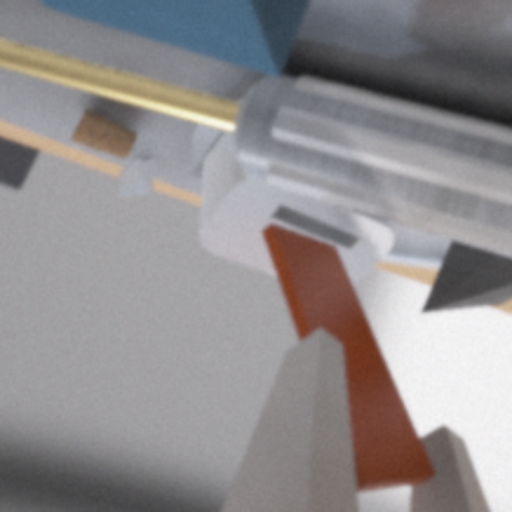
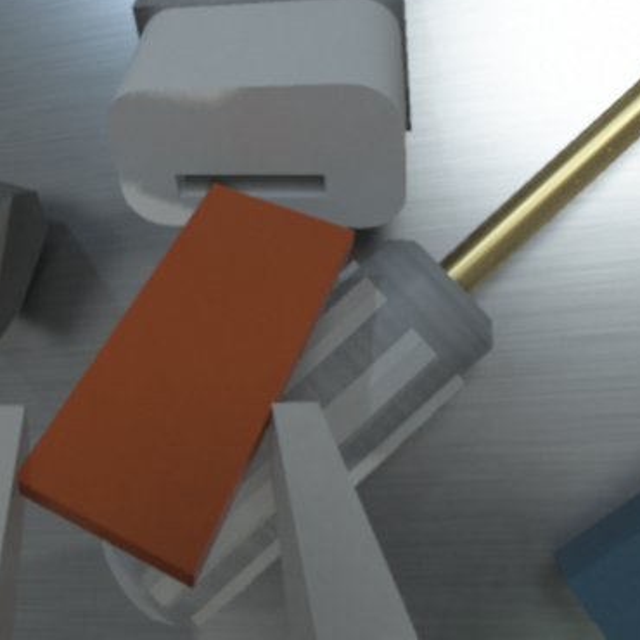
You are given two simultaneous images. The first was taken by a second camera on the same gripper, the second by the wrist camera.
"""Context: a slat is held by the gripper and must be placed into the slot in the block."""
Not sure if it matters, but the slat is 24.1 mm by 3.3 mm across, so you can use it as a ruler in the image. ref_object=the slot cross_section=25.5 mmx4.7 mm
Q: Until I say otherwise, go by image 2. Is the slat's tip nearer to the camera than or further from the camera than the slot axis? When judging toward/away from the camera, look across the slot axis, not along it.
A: Nearer
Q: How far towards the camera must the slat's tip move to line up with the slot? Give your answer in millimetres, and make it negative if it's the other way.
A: -1
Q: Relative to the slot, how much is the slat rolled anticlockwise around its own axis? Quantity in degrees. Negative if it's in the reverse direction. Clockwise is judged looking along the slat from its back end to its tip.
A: -10
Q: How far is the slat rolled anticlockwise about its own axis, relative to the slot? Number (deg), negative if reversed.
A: -10
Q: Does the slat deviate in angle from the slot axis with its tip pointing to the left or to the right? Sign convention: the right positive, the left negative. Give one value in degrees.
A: +15
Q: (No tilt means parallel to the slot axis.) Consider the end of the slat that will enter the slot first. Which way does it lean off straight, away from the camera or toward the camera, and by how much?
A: Toward the camera, 4°
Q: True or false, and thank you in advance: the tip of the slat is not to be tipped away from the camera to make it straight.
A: False
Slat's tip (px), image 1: (300, 238)
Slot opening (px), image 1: (317, 227)
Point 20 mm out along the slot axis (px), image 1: (327, 288)
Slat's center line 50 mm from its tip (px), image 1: (381, 441)
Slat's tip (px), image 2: (281, 212)
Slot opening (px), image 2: (249, 185)
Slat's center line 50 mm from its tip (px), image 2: (132, 474)
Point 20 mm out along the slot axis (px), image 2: (232, 270)
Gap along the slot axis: 7 mm
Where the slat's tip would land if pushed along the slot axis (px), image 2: (285, 186)
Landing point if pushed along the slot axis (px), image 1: (297, 219)
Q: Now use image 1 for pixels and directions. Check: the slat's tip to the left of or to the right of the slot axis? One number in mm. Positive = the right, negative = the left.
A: -5
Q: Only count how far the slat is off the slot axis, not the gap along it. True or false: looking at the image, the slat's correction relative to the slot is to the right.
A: True
